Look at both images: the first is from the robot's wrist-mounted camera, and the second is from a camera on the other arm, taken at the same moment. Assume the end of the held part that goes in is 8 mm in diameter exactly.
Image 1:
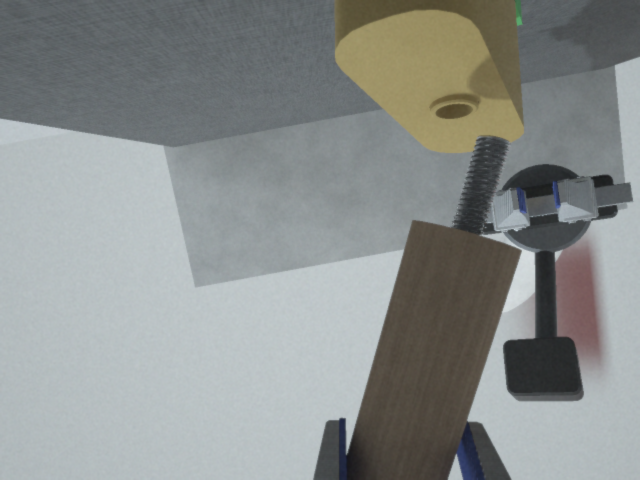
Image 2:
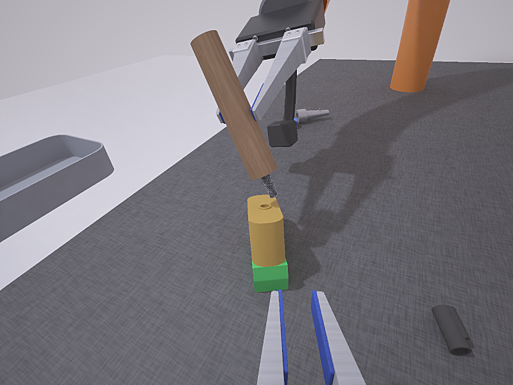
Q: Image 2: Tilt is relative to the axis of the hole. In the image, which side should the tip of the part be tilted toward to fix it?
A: Left

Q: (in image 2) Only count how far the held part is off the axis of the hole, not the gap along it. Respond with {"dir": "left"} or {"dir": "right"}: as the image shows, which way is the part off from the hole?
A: {"dir": "right"}

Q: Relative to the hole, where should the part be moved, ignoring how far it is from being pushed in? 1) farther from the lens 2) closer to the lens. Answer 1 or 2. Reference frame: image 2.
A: 1

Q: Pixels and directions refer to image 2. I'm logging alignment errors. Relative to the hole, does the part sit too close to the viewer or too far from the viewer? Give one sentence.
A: It sits too close to the viewer.

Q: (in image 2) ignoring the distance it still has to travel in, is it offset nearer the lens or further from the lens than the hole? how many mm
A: nearer the lens, 1 mm

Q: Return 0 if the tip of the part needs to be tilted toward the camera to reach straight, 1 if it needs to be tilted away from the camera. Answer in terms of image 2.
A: 0
